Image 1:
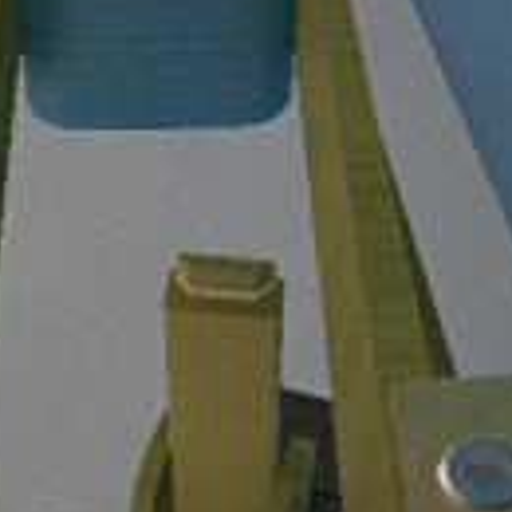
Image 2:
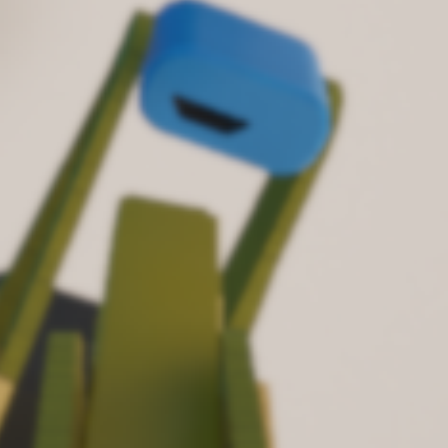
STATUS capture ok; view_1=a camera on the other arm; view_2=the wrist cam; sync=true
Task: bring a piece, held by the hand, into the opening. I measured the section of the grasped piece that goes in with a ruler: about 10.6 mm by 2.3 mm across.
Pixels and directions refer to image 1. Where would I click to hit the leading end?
[224, 264]
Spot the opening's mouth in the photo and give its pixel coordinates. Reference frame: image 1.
[190, 102]
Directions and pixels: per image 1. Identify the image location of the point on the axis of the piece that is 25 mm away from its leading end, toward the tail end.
[224, 394]
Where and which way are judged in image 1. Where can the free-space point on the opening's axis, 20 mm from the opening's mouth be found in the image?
[187, 242]
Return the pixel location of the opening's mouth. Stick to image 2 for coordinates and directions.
[207, 117]
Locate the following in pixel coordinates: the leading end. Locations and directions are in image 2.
[166, 207]
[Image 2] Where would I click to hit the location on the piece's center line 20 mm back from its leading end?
[161, 286]
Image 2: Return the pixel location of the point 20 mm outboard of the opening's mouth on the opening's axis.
[207, 192]
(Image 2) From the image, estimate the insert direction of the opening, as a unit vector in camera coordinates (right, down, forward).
[0.04, -0.44, 0.89]
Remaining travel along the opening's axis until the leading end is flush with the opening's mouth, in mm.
19 mm
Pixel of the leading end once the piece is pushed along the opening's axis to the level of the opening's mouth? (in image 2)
[170, 136]
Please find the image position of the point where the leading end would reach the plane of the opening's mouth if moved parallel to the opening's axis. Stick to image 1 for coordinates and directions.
[229, 131]
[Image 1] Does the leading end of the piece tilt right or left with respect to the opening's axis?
left
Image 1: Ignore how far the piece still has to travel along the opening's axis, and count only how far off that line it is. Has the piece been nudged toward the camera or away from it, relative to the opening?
Toward it
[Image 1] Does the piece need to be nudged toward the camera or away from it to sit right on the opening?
Away from it
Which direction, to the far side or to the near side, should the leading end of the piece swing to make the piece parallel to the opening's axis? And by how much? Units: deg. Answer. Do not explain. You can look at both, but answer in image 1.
far side, 5 degrees
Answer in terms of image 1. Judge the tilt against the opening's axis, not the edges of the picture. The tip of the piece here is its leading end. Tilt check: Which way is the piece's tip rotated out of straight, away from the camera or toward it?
The tip is rotated 5° toward the camera.
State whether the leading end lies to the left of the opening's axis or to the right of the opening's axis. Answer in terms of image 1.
right
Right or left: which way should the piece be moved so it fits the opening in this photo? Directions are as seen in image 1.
left
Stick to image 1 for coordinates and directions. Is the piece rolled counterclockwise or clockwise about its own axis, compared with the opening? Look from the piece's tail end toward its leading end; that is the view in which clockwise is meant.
counterclockwise
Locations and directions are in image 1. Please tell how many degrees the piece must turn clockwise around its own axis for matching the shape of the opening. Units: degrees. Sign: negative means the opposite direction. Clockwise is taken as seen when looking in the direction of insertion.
11
